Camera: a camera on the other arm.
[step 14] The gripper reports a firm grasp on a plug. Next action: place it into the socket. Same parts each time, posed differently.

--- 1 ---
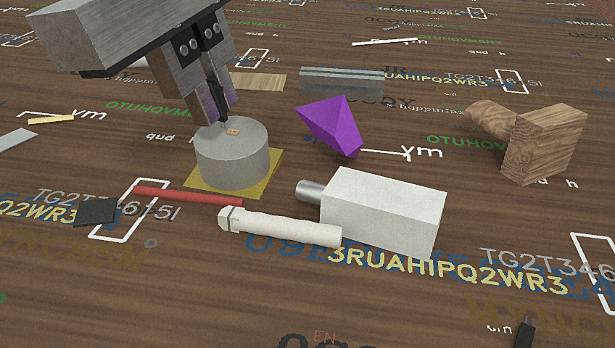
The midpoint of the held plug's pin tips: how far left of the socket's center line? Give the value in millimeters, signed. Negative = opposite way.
5.2
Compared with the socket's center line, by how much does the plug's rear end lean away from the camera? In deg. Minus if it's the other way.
1
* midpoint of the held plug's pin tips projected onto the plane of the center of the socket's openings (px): (224, 133)
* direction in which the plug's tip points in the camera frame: [0.02, 0.75, 0.66]

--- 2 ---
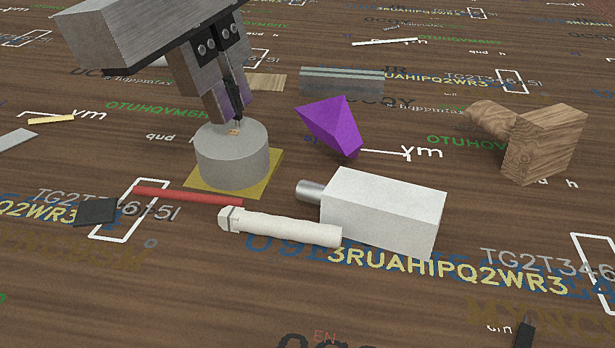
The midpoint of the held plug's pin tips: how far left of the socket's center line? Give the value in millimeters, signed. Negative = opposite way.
-3.7
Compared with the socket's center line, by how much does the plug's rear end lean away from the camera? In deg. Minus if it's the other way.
0
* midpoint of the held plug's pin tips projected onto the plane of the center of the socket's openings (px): (238, 127)
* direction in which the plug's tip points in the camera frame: [0.01, 0.75, 0.66]
